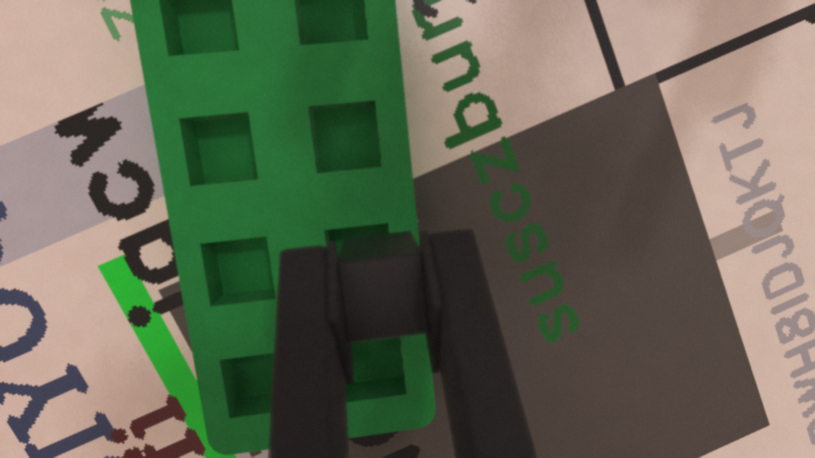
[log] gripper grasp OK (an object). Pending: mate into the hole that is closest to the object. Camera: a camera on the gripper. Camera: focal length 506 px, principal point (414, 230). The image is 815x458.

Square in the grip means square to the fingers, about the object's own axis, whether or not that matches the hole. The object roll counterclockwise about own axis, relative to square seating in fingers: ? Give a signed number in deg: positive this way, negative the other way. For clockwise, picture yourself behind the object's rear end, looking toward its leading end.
0

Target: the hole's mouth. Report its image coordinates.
(359, 257)

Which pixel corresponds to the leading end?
(380, 266)

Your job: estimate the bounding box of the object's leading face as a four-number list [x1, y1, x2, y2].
[344, 230, 416, 301]

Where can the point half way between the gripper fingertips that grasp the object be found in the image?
(381, 274)

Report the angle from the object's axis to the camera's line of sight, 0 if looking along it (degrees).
13 deg

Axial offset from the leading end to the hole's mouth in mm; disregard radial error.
Hard to tell from nearly end-on: probably 2 to 15 mm. A side view would settle it.

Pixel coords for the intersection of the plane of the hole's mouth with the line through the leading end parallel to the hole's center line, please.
(379, 257)
